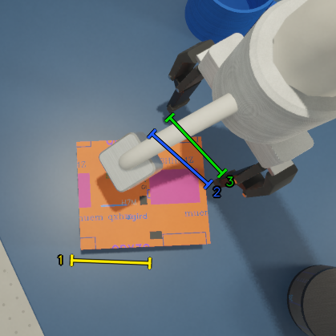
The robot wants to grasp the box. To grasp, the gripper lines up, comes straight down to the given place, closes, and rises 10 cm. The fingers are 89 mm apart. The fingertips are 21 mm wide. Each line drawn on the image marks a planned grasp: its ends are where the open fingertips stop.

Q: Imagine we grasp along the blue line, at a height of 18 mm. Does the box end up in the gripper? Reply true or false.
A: false
